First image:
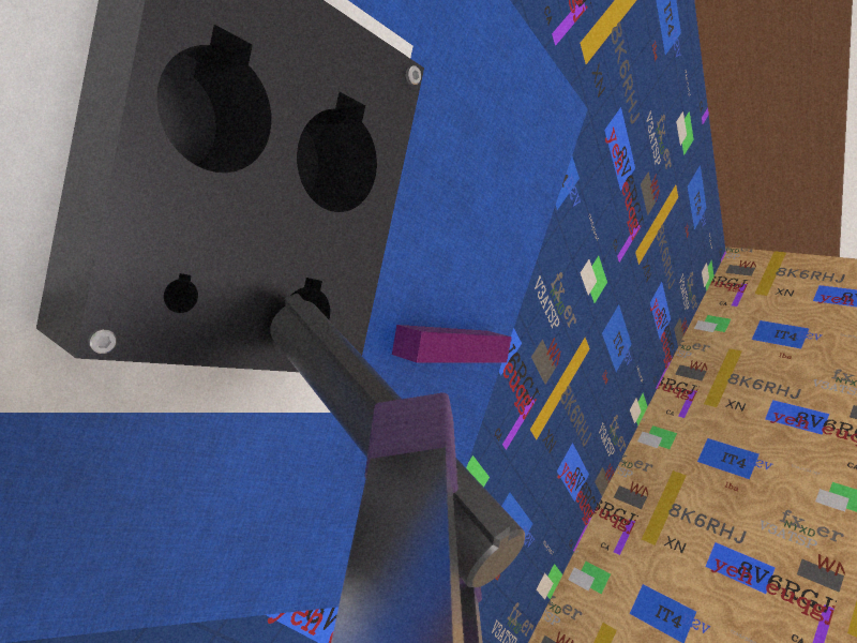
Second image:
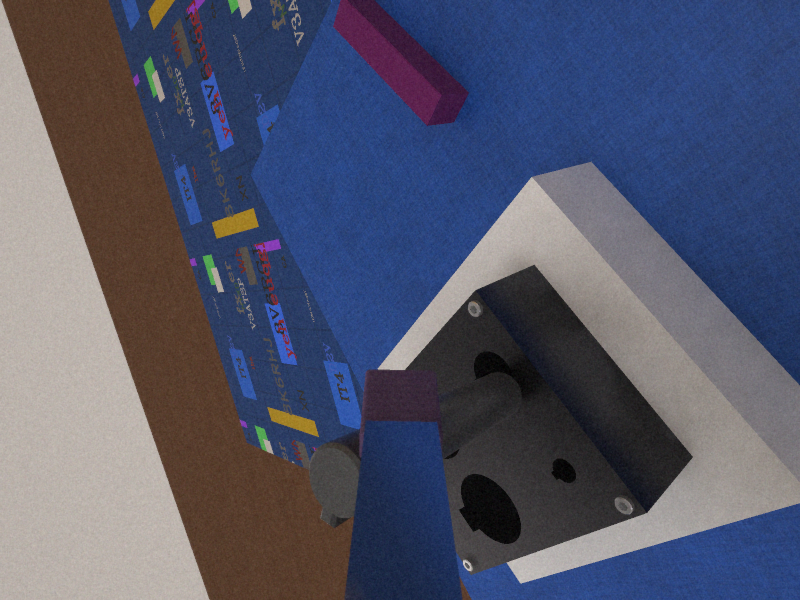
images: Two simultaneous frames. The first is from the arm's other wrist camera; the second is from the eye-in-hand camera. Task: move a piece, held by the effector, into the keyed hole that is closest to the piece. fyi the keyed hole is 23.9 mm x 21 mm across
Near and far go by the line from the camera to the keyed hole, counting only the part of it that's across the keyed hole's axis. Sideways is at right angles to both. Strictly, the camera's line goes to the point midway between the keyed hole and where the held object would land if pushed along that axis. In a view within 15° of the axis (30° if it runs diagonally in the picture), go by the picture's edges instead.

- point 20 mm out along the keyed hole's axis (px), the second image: (461, 393)
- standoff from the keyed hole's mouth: 5.3 mm
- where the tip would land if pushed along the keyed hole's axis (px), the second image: (508, 389)
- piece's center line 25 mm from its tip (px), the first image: (329, 363)
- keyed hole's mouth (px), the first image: (306, 315)
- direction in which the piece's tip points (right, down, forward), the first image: [-0.60, -0.54, 0.59]
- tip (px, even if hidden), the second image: (500, 394)
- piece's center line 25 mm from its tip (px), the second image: (475, 407)
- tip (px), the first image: (294, 321)

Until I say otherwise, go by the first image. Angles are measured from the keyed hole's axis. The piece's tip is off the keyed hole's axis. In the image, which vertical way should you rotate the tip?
Down

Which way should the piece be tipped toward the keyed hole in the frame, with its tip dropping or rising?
dropping
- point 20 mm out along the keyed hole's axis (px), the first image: (340, 325)

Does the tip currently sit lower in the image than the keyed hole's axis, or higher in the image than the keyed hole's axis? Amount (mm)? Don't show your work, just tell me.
3.6 mm lower

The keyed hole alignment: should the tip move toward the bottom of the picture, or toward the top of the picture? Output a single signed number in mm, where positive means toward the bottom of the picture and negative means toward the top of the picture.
-3.6
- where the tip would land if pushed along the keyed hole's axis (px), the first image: (285, 319)
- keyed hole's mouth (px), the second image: (493, 374)

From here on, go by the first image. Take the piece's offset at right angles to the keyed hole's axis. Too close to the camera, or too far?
Too close.

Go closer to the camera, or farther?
Farther.

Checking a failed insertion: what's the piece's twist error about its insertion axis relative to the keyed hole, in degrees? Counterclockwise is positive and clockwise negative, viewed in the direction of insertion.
33.5°

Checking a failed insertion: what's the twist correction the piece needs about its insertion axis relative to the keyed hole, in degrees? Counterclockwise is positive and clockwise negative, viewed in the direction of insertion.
-33.5°

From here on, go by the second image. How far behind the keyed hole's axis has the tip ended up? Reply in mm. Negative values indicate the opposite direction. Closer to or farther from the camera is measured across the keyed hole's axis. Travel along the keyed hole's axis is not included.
-3.1

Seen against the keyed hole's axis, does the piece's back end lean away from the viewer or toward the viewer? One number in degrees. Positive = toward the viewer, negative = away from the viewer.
21.6
